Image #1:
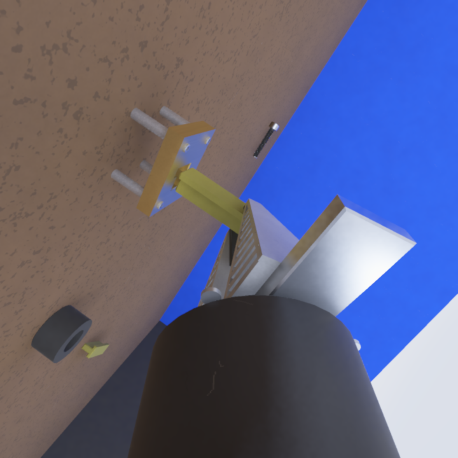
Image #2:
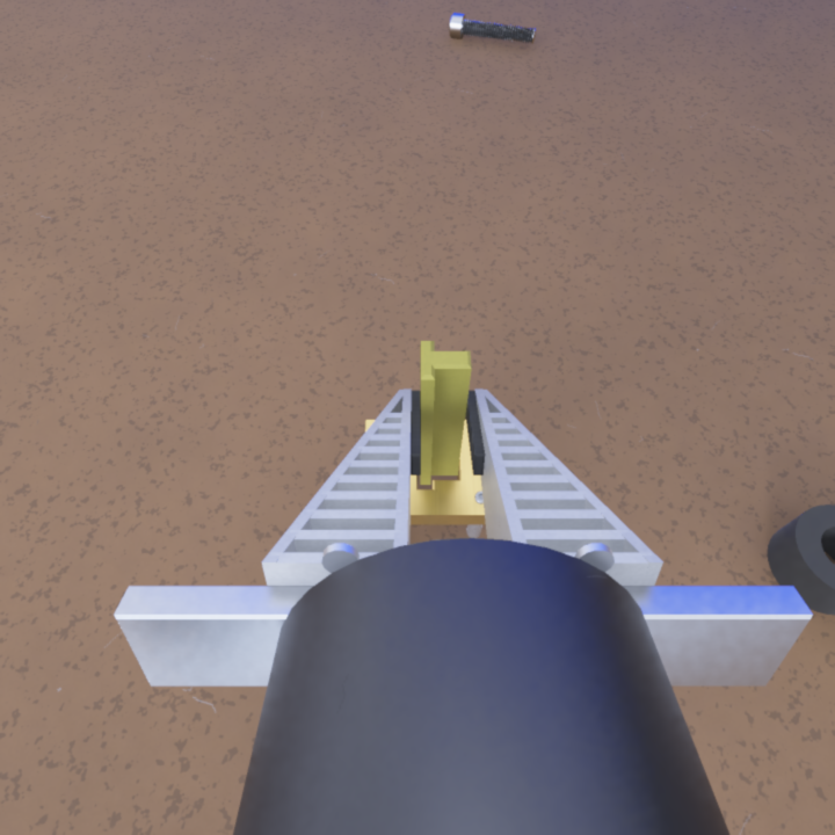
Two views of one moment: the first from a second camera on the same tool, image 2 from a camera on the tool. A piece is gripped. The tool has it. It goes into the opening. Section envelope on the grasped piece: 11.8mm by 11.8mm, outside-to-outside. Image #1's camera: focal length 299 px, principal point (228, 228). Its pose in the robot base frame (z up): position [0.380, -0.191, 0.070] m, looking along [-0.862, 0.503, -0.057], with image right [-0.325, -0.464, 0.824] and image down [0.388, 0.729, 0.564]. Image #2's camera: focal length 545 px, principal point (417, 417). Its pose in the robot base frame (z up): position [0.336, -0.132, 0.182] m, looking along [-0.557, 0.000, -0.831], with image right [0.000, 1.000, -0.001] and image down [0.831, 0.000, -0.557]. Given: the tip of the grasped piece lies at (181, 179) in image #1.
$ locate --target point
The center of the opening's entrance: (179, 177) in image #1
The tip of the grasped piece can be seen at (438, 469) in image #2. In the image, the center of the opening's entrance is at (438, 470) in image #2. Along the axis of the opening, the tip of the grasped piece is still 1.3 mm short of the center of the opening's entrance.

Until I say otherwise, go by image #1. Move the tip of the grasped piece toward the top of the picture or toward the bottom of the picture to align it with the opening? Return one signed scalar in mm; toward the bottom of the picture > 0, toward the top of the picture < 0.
-0.2
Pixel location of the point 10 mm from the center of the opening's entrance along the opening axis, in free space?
(196, 188)
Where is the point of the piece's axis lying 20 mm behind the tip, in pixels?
(215, 202)
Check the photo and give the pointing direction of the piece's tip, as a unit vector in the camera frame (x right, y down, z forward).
[-0.82, -0.56, 0.06]
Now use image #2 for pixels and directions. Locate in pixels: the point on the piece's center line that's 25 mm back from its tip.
(441, 426)
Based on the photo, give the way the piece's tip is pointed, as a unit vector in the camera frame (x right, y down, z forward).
[0.00, 0.56, 0.83]
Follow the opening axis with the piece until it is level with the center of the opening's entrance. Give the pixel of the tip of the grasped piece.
(438, 471)
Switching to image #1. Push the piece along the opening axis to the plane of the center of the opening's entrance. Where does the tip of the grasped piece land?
(179, 177)
